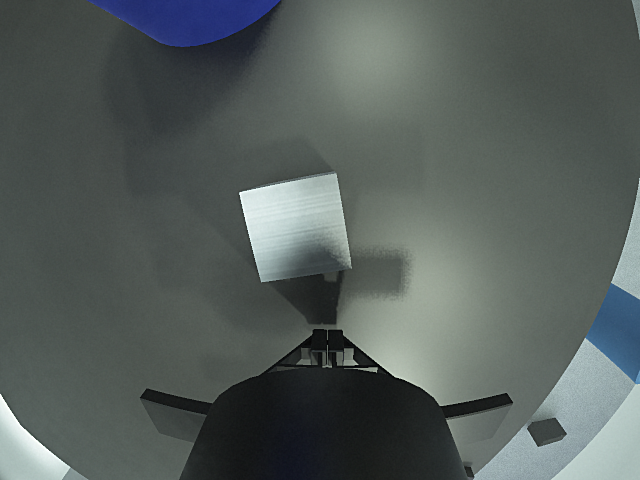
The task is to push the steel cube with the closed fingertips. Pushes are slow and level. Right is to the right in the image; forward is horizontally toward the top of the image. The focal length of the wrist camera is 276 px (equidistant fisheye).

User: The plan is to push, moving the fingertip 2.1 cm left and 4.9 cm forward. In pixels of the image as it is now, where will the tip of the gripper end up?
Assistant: [276, 234]

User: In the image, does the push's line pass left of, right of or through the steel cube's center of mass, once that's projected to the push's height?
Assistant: Left of it

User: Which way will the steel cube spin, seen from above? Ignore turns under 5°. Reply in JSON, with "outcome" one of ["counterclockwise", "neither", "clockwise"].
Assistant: {"outcome": "clockwise"}
